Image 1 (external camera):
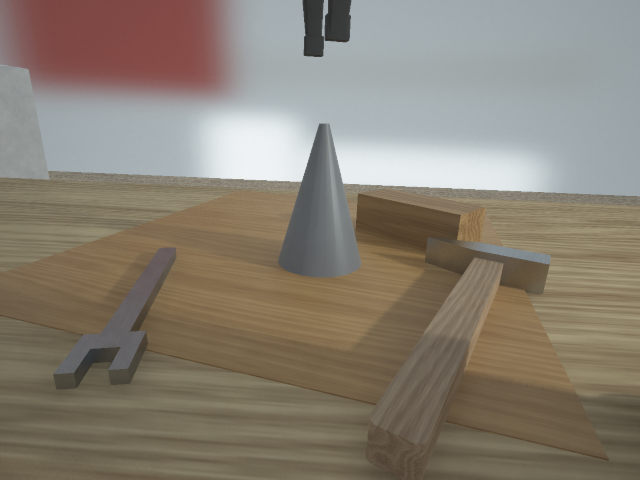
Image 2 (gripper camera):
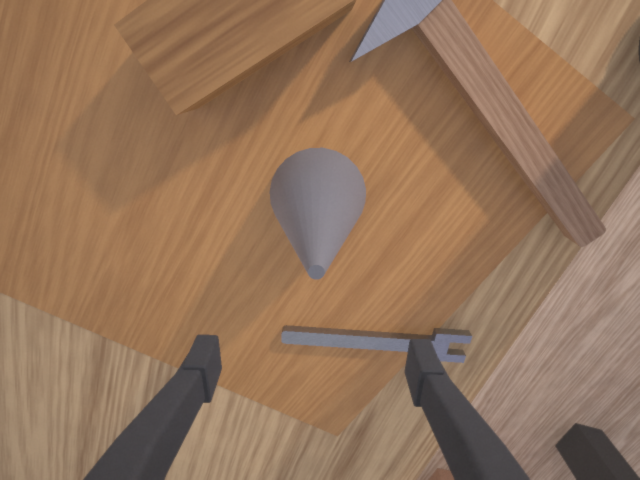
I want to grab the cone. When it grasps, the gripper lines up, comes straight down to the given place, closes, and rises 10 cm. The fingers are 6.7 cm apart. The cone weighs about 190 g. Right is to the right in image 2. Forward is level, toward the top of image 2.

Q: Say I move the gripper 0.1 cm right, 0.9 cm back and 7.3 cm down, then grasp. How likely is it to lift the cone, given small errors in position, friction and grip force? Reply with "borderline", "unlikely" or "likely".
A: borderline

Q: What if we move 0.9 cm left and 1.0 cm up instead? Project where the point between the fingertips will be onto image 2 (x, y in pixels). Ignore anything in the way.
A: (287, 375)

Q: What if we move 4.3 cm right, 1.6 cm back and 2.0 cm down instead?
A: (415, 349)
